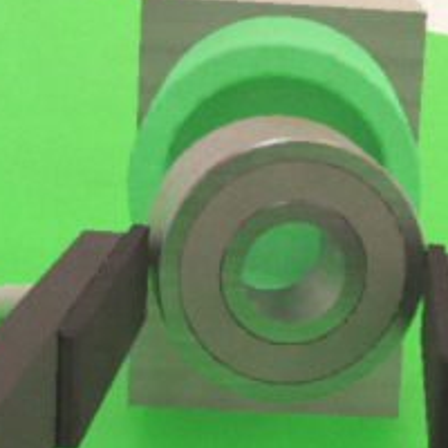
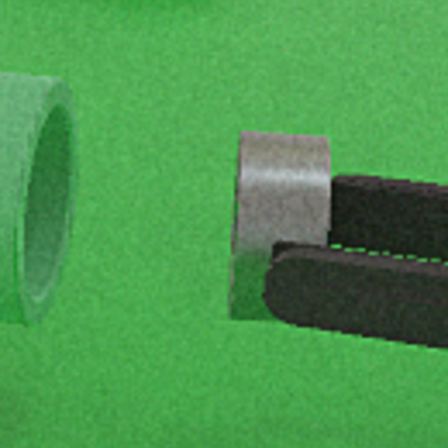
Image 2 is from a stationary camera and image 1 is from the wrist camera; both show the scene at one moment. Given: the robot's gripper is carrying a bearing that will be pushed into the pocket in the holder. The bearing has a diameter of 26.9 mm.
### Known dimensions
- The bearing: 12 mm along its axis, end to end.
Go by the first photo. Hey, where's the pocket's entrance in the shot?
(275, 190)
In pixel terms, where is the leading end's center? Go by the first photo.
(272, 242)
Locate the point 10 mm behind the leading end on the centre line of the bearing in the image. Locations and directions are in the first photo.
(289, 267)
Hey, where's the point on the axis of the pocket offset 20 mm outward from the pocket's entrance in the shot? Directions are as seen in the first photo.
(272, 227)
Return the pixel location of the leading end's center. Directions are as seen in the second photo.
(234, 225)
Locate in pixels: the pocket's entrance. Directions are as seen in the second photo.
(50, 202)
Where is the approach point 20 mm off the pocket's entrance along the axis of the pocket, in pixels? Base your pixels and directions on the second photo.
(186, 219)
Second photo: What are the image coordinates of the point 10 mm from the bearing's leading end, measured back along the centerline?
(304, 229)
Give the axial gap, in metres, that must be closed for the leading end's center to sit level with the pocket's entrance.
0.027 m
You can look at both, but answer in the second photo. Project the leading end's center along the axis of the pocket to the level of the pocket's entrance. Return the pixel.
(50, 202)
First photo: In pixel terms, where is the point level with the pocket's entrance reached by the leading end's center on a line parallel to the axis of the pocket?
(275, 189)
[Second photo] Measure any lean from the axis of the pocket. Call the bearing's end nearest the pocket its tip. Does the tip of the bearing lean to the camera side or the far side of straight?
It leans to the camera side, by 10°.
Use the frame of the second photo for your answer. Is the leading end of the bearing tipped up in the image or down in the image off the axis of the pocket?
down
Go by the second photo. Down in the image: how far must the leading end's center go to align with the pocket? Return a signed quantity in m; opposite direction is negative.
0.000
